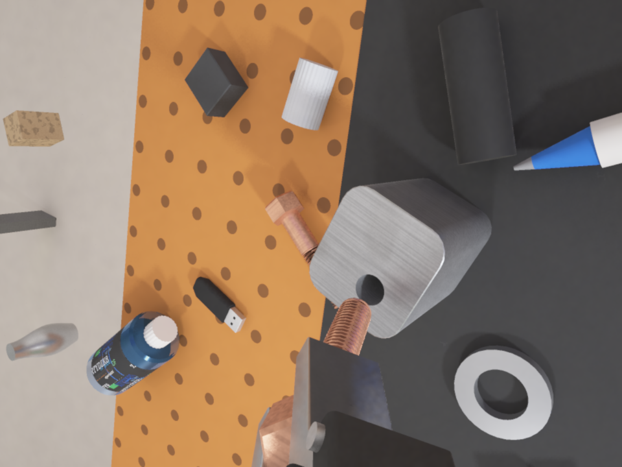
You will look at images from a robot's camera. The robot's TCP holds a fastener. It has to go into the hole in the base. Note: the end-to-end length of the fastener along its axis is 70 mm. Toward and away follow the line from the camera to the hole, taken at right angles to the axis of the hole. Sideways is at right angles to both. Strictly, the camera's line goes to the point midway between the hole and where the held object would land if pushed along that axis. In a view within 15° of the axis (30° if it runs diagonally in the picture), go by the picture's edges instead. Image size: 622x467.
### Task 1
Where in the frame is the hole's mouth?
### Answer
[369, 290]
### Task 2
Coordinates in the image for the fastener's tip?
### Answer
[355, 311]
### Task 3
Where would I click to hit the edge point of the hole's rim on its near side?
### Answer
[381, 283]
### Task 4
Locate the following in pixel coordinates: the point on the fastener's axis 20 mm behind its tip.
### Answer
[343, 341]
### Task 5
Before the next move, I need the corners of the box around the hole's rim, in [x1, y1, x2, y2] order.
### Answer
[355, 274, 384, 305]
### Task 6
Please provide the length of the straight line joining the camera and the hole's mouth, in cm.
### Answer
19.5 cm
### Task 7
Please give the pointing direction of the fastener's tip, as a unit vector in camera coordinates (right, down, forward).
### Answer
[0.27, -0.34, 0.90]
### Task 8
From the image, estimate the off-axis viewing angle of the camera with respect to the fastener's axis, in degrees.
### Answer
31 degrees
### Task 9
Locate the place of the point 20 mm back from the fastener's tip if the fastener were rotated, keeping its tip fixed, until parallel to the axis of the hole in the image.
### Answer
[326, 328]
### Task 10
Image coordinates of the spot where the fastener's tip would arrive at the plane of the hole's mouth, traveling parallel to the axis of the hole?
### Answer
[378, 299]
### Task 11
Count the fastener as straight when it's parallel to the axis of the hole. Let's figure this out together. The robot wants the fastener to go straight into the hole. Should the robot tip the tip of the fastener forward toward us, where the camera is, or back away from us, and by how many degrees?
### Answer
Forward toward us, 9 degrees.
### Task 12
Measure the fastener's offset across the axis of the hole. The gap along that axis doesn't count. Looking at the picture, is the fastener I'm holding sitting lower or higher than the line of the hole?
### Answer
lower
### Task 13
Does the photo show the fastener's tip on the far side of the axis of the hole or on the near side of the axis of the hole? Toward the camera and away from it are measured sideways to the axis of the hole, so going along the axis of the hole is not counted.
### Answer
Near side
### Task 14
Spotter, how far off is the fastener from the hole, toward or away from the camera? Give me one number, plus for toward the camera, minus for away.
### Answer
+1 mm
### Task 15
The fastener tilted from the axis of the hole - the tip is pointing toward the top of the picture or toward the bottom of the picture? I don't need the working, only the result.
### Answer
Up
